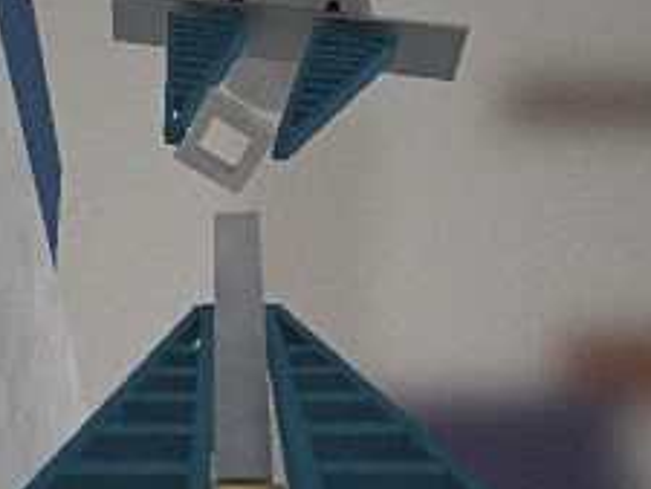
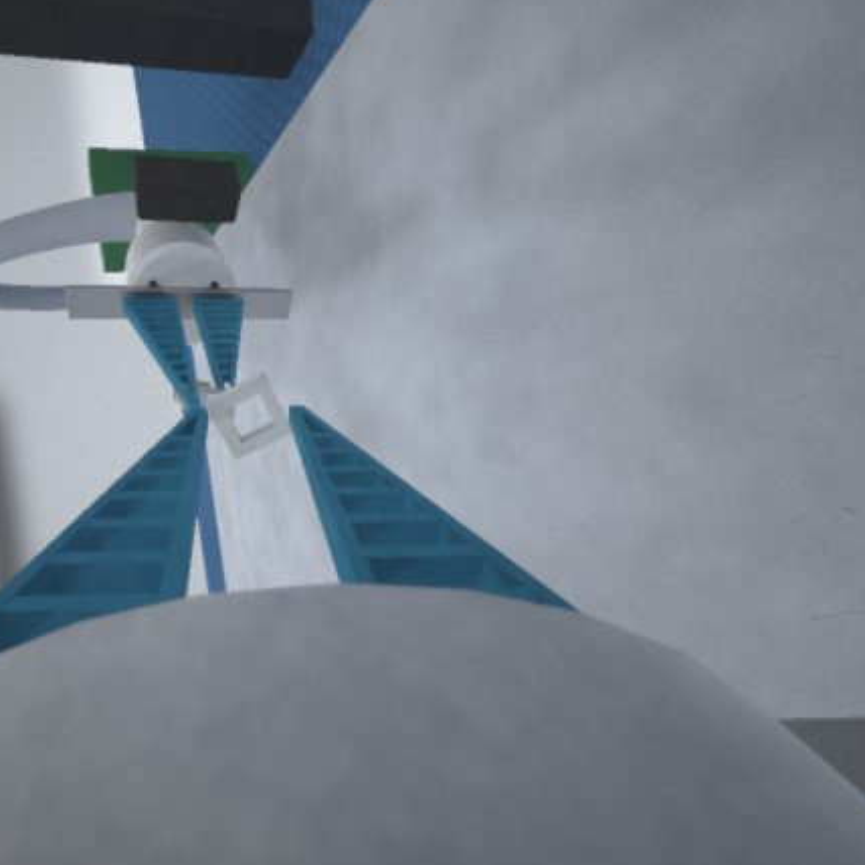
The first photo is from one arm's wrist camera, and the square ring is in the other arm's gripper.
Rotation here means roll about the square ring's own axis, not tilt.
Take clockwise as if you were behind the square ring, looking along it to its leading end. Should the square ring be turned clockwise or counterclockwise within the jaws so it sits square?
clockwise

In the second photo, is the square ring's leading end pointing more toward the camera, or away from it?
away

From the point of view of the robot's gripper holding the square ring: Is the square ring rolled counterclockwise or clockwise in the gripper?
counterclockwise

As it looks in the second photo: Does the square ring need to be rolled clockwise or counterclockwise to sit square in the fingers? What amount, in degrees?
26° clockwise
